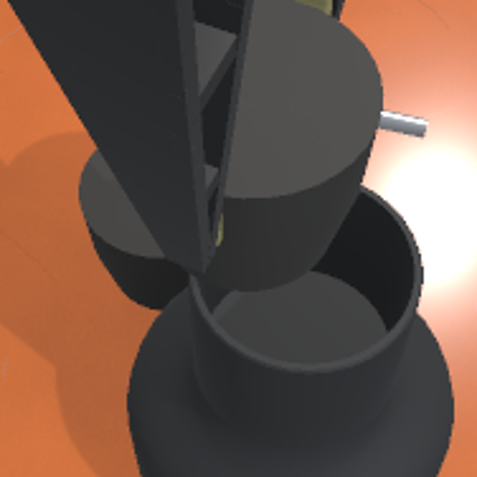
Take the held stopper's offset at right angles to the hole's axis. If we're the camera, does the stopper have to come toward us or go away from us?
toward us
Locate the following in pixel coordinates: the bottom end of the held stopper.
[247, 215]
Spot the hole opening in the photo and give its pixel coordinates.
[305, 265]
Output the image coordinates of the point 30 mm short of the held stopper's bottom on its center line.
[249, 88]
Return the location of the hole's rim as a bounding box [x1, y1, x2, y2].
[196, 176, 414, 363]
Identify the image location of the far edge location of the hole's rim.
[309, 176]
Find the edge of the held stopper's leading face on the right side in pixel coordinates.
[334, 220]
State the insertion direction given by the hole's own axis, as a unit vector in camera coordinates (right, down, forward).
[-0.03, 0.57, 0.82]
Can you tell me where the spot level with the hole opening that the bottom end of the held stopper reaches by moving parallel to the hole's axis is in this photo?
[246, 237]
